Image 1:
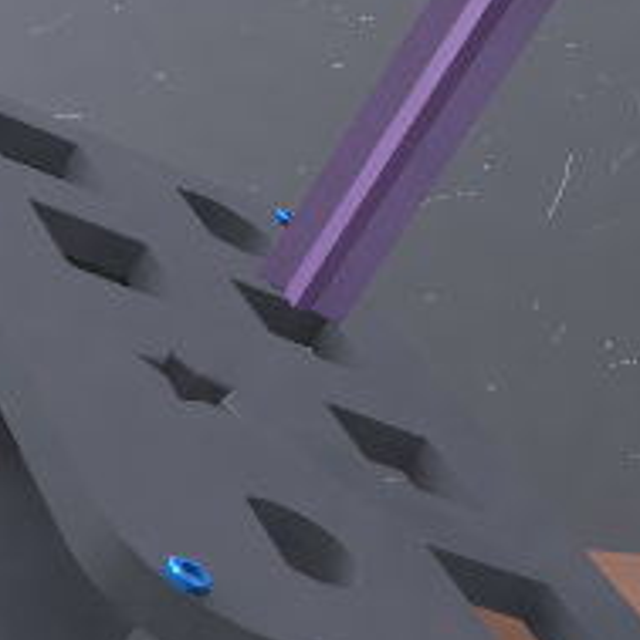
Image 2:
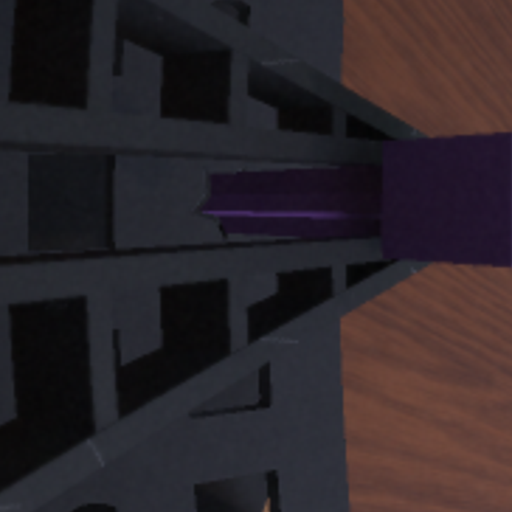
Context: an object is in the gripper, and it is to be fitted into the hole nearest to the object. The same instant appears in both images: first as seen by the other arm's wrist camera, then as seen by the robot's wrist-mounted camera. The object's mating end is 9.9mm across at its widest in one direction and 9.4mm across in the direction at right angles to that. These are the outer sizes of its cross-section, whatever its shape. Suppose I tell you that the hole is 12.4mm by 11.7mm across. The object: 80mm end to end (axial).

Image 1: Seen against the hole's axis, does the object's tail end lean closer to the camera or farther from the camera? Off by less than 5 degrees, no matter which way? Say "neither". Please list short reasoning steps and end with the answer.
If it were straight, the object would be seen about 75° from end-on
It's seen about 75° from end-on
Its tail end leans 75 - 75 = 0°
Final answer: neither

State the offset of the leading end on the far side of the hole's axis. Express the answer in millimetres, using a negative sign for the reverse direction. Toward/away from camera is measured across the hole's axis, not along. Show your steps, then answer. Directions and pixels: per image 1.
Image 1: leading end at (300, 297), hole at (193, 381)
Image 2: leading end at (225, 200), hole at (224, 200)
Let g be the gap along the axis, d the offset away from image 1's camera, and s the offset to the right in image 1
s ≈ 4.6 mm
In image 1 it looks 12.8 mm out along the axis: 0.95 g + 0.31 d = 12.8
In image 2 it looks 0.0 mm across the axis (down is positive): 0.82 d - 0.57 s = 0.0
Solving: g = 12.4 mm, d = 3.2 mm
Final answer: +3.2

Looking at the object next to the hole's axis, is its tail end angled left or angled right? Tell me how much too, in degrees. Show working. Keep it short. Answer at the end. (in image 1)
Leading end at (300, 297)
30 mm back along its center line: (470, 33)
If it were straight, that would be at (470, 33)
The difference has a component of 0.0 px right
At about 10.67 px/mm, that's 0.0 / 10.67 = 0.0 mm
Its tail end leans asin(0.0 / 30) = 0° that way
Final answer: 0 degrees
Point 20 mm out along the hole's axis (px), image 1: (297, 216)
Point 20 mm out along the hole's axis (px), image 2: (276, 200)
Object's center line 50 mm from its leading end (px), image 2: (397, 199)
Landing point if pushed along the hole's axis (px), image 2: (196, 200)
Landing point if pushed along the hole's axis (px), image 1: (236, 397)
